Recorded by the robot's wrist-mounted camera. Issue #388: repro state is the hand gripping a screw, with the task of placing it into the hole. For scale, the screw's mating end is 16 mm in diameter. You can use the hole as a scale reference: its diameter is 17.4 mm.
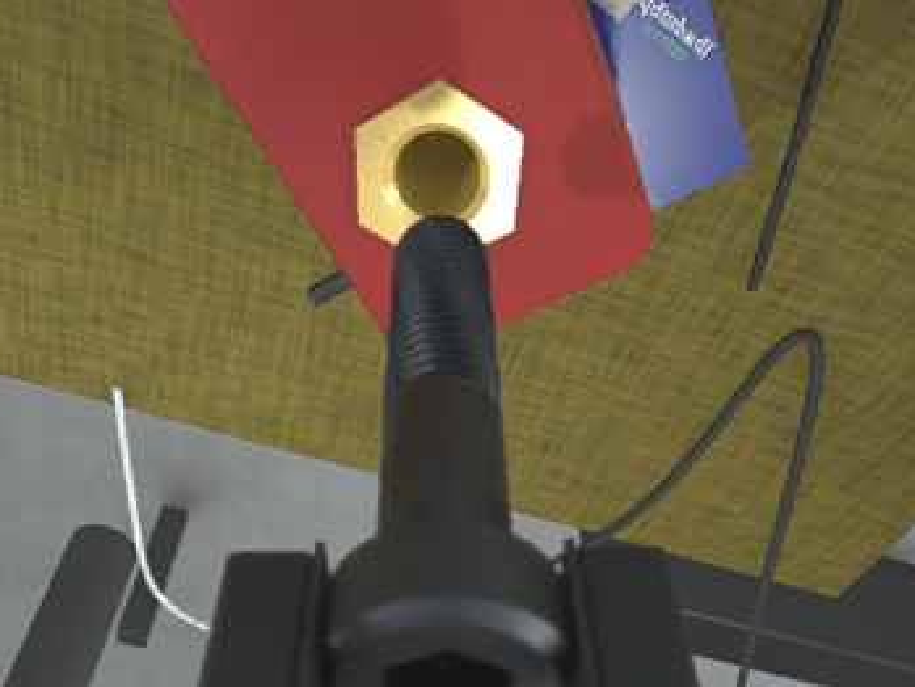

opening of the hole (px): [436, 181]
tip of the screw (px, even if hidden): [440, 259]
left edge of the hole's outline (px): [392, 177]
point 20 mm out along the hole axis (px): [432, 230]
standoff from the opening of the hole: 36.9 mm
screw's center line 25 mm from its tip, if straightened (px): [434, 346]
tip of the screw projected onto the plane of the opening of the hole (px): [447, 163]
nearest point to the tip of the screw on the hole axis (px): [428, 278]
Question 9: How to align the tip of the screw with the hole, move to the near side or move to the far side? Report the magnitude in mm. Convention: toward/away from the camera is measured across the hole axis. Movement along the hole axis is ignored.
3.5 mm to the far side
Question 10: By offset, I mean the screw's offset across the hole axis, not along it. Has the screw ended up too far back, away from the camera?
No
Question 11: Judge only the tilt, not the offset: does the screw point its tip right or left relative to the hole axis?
left
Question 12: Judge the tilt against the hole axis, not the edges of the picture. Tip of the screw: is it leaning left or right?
Left.
